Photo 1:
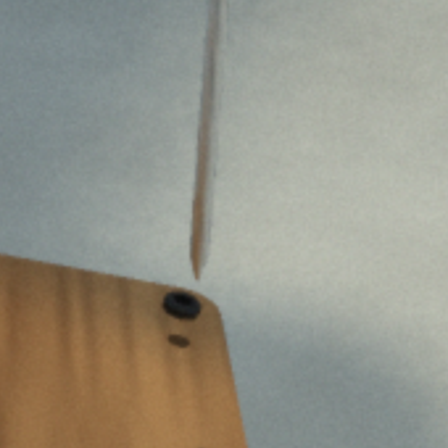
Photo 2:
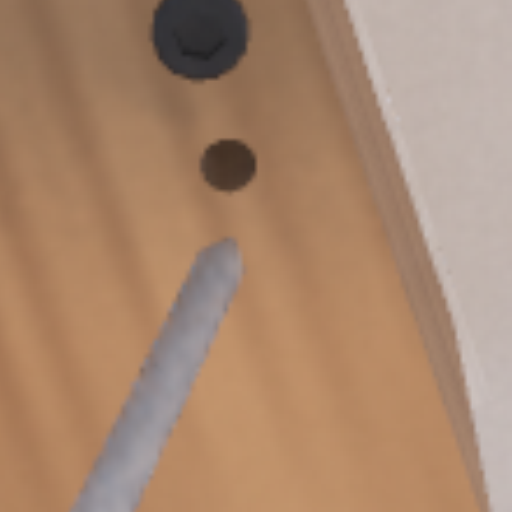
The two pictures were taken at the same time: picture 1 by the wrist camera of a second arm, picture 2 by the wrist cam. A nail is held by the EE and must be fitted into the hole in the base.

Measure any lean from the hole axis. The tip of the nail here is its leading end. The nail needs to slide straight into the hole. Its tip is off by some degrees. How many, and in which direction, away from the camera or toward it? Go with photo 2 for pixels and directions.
2 degrees, toward the camera.
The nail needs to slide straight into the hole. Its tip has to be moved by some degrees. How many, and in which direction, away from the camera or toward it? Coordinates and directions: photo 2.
2 degrees, away from the camera.
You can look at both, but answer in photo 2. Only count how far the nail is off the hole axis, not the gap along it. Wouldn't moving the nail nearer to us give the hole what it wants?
Yes
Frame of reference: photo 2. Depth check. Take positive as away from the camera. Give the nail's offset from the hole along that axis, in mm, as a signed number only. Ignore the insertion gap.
+0.7
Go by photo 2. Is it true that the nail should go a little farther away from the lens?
No
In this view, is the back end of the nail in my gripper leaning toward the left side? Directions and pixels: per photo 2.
Yes
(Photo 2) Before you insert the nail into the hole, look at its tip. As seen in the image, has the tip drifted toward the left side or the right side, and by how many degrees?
The right side, 11 degrees
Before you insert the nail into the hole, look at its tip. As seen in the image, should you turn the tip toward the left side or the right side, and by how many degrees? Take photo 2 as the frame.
The left side, 11 degrees
